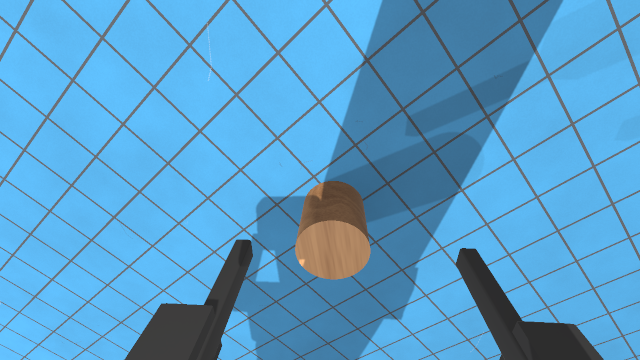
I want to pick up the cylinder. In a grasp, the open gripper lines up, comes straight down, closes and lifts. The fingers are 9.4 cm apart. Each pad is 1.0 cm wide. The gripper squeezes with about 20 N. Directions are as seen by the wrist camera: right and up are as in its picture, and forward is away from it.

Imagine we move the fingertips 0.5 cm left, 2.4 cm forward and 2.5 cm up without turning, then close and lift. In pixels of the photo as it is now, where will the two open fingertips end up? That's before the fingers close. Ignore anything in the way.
(254, 191) and (427, 197)

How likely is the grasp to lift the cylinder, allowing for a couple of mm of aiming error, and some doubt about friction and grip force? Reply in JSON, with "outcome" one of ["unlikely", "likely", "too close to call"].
{"outcome": "unlikely"}

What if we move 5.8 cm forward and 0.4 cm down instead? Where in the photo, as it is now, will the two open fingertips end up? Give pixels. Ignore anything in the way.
(272, 233) and (414, 238)

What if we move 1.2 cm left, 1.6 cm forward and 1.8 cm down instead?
(235, 275) and (418, 284)
